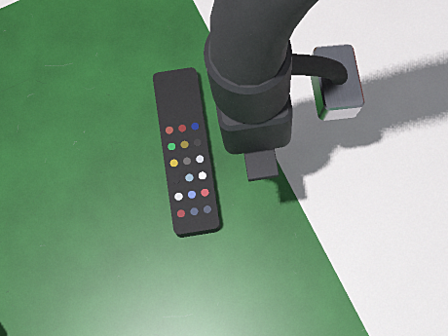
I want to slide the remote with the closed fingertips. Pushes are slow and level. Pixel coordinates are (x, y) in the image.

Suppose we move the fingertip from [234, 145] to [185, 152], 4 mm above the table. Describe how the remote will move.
It slides along with almost no turn.

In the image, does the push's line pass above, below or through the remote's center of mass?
Through it
